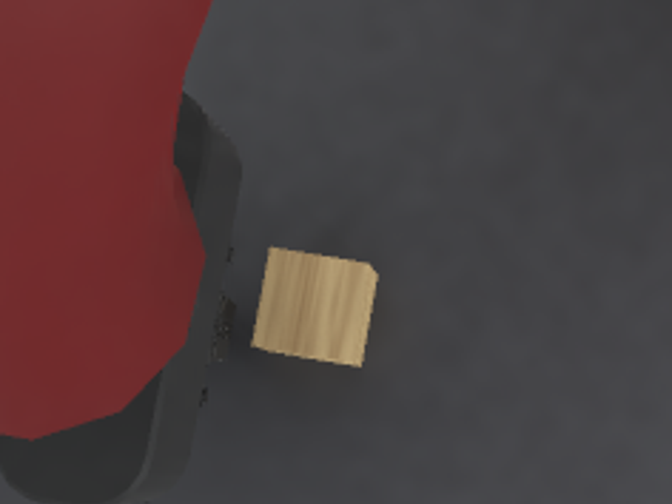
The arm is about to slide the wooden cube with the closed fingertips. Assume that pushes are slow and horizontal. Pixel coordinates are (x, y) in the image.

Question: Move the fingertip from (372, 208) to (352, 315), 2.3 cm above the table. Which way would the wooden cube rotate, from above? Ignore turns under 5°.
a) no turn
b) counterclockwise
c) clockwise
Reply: c
